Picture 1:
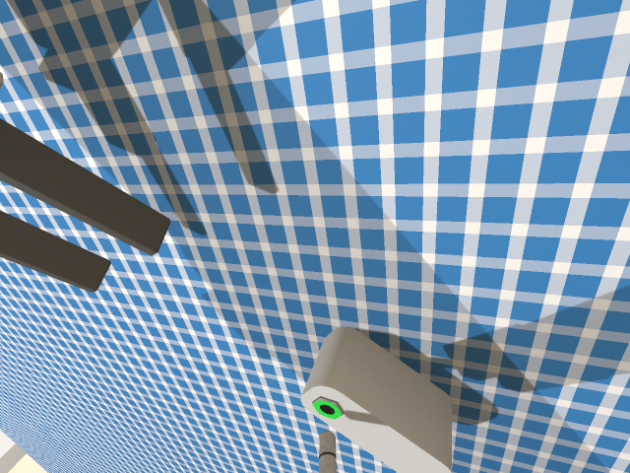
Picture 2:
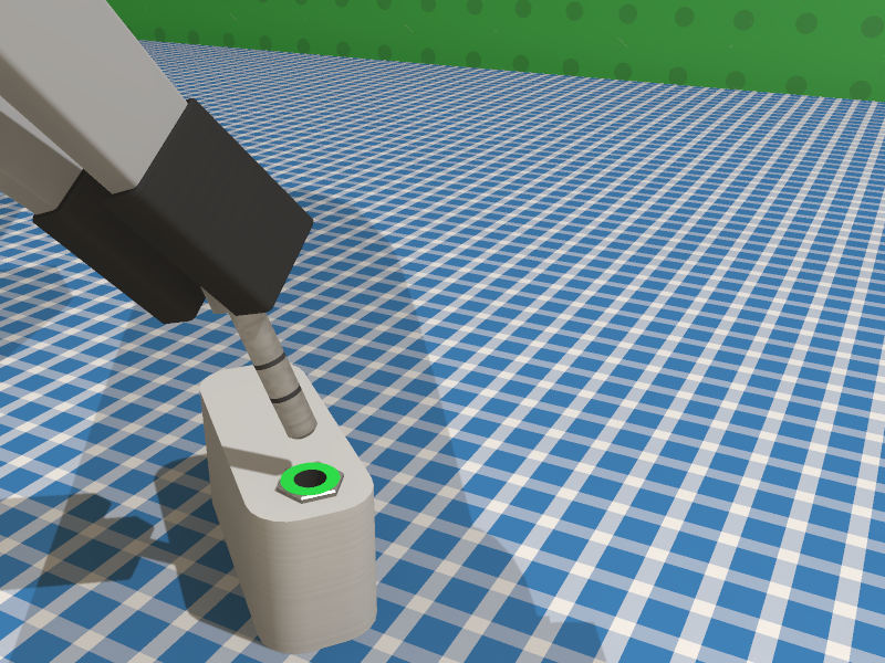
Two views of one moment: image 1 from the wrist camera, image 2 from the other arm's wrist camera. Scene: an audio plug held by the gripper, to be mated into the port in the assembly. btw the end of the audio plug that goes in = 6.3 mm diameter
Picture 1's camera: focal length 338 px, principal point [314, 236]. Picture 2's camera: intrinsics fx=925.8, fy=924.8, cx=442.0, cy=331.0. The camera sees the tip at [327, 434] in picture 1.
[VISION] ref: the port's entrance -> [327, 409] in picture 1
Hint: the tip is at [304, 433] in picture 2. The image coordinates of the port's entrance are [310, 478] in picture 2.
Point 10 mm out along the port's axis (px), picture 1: [319, 433]
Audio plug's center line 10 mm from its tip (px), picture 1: [327, 460]
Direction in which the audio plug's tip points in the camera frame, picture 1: [0.02, -0.40, 0.92]
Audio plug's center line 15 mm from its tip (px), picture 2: [273, 368]
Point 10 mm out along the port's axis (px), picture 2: [307, 435]
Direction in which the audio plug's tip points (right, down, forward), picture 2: [0.34, 0.87, 0.35]
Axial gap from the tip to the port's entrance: 8.6 mm
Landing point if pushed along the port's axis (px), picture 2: [306, 470]
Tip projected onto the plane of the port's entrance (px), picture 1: [333, 414]

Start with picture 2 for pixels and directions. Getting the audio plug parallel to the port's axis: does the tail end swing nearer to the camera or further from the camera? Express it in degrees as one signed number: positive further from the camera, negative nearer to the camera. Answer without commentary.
-6

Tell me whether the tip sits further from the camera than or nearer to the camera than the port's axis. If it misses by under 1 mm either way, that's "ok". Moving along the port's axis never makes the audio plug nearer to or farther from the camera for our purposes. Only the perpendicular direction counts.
Further

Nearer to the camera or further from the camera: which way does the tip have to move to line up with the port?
Nearer

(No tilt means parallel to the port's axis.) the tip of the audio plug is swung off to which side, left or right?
right

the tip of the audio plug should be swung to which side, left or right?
left

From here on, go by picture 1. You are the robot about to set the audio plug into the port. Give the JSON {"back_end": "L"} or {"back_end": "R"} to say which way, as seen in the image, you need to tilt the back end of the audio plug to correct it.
{"back_end": "L"}

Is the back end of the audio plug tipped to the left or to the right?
right
